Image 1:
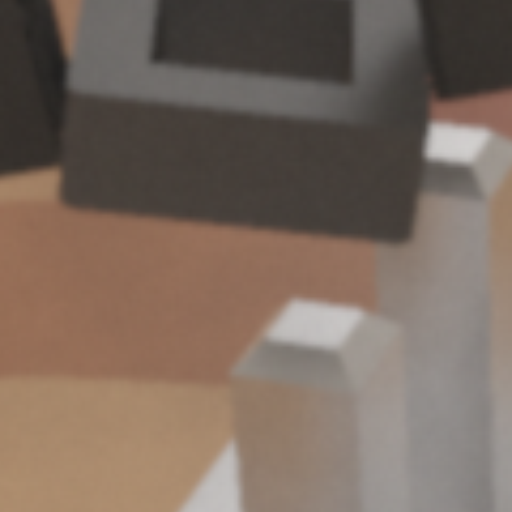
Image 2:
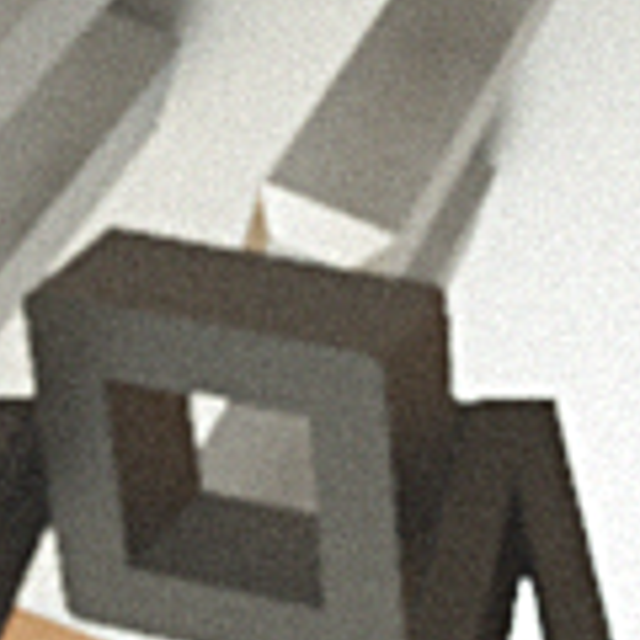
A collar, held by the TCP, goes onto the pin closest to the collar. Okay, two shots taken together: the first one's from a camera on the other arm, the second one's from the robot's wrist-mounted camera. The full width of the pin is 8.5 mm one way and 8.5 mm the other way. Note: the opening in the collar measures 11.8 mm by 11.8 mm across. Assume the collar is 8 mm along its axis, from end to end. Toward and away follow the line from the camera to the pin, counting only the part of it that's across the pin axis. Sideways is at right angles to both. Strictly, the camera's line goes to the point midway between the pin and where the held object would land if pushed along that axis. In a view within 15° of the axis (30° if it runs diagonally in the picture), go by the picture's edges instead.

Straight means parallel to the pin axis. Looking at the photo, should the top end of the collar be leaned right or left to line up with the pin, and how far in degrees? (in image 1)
Left, 10°
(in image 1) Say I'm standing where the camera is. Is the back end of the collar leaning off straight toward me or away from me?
Toward
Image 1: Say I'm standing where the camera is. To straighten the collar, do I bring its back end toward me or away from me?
Away
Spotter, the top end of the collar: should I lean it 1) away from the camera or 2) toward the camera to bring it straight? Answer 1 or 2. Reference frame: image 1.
1
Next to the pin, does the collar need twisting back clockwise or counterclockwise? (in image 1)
clockwise
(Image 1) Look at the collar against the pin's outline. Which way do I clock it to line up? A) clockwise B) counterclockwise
A
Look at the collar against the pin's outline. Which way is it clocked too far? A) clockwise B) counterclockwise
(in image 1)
B
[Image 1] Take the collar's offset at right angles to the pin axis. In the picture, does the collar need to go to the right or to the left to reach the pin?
It needs to go to the right.
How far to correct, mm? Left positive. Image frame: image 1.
-3.8 mm
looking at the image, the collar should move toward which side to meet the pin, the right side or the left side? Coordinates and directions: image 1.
the right side
